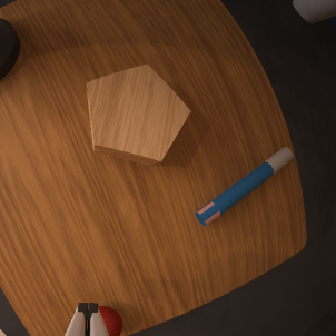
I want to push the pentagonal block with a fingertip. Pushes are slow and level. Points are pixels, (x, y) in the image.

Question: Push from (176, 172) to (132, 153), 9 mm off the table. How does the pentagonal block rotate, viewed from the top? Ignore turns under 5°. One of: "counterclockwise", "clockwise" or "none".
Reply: clockwise

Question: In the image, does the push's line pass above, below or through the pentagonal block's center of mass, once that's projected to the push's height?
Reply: Below it

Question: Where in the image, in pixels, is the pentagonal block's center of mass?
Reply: (133, 116)

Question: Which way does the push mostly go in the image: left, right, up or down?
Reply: left
